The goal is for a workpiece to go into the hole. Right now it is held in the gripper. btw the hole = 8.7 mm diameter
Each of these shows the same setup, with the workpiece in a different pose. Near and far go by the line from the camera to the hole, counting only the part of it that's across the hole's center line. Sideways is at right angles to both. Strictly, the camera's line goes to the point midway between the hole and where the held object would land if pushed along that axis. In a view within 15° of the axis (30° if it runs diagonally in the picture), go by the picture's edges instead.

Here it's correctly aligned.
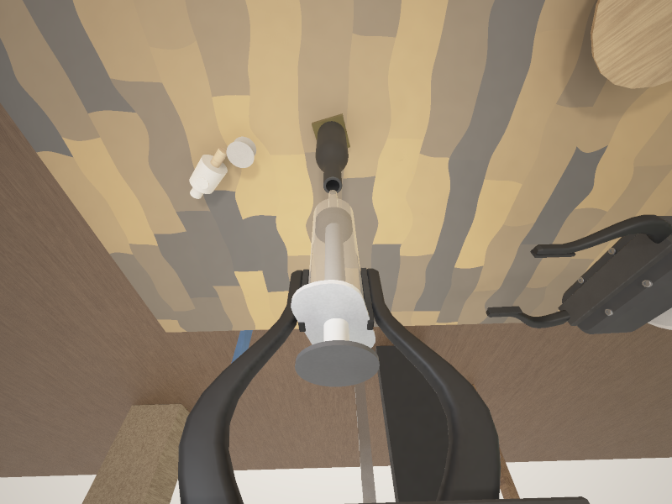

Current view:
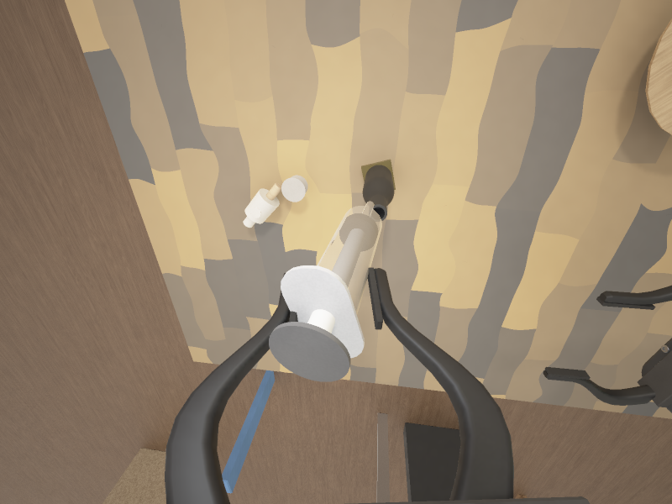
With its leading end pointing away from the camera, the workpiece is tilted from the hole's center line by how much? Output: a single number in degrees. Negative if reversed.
-6.2
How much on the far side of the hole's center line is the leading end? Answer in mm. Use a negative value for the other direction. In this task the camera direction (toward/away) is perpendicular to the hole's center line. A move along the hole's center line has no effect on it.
-8.4
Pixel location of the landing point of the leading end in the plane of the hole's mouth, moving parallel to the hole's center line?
(370, 200)
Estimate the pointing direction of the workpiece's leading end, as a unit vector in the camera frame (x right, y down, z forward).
[0.27, -0.55, 0.79]

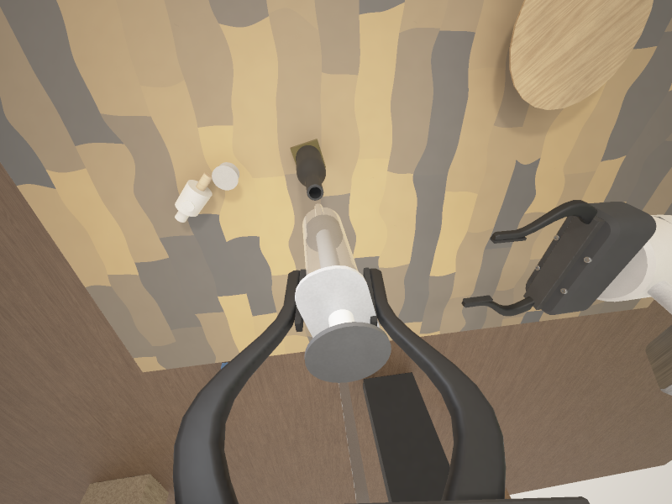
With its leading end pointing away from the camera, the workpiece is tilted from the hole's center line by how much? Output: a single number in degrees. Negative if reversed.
0.0
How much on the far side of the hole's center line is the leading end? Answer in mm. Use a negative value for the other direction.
-1.3
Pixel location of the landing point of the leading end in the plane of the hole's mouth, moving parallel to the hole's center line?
(315, 191)
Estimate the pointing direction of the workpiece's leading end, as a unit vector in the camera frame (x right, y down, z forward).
[-0.13, -0.54, 0.83]

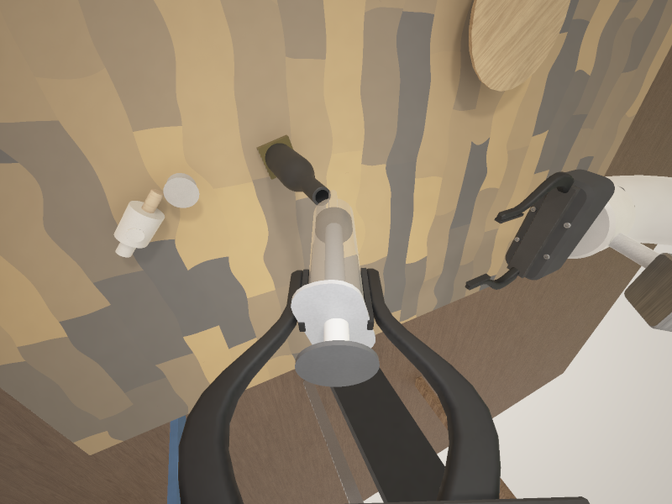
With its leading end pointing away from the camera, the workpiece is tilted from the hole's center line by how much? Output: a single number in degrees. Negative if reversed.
11.8
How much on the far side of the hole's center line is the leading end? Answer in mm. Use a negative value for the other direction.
3.6
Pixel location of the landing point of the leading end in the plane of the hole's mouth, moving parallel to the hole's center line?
(332, 192)
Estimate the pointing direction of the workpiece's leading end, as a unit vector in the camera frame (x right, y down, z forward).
[-0.02, -0.65, 0.76]

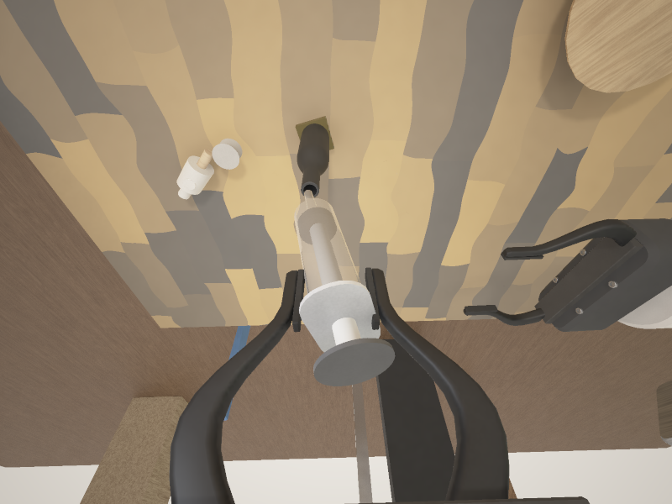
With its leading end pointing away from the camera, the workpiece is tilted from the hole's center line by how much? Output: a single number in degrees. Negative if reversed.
2.2
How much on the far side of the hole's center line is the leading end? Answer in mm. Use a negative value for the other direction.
-6.0
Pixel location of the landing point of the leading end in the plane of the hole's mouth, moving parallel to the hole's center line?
(309, 181)
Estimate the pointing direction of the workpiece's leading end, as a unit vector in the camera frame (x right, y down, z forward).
[-0.21, -0.64, 0.74]

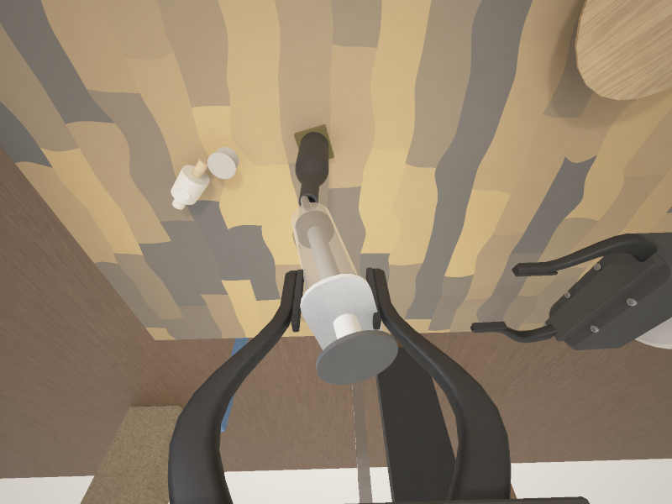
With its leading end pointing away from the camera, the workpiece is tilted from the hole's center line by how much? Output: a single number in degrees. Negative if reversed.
4.7
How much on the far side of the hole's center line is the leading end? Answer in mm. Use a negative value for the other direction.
-2.2
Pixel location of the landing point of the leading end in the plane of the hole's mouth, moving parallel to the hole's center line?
(304, 198)
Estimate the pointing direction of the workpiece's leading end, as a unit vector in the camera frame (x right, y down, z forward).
[-0.24, -0.59, 0.77]

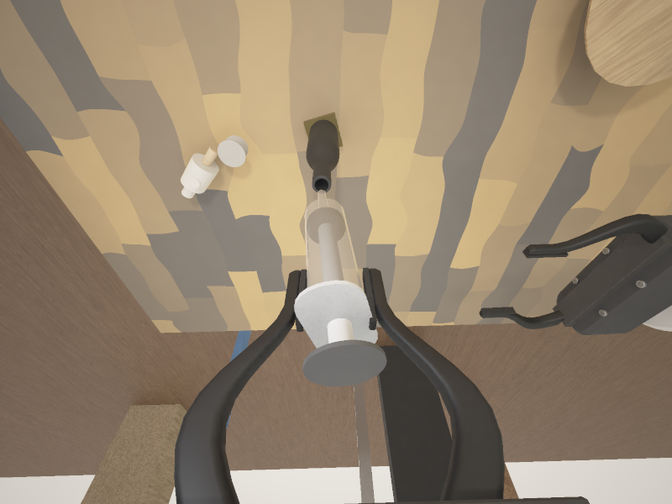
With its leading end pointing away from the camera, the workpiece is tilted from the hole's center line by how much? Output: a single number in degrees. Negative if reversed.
0.1
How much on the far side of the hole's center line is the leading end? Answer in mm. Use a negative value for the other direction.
1.3
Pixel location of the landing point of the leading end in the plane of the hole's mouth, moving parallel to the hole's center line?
(321, 187)
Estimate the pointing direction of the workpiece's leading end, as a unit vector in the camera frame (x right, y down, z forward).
[-0.11, -0.65, 0.76]

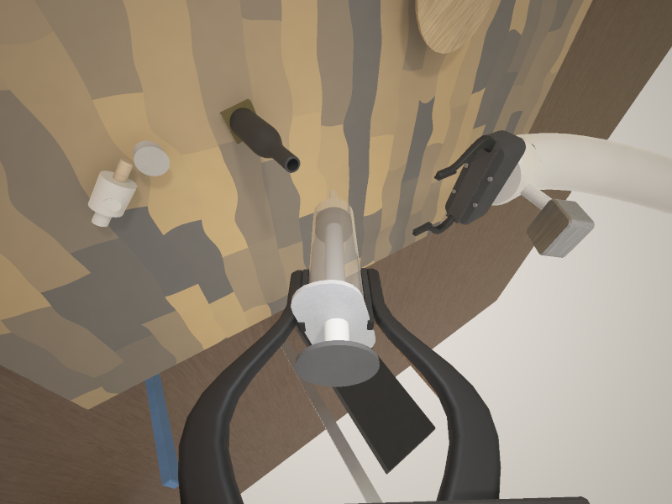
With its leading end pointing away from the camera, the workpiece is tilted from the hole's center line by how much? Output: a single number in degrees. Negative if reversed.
25.3
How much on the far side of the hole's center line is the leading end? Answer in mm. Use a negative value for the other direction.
2.3
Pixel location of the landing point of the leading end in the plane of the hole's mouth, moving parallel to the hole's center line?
(297, 163)
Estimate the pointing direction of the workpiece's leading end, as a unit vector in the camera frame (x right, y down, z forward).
[-0.02, -0.65, 0.76]
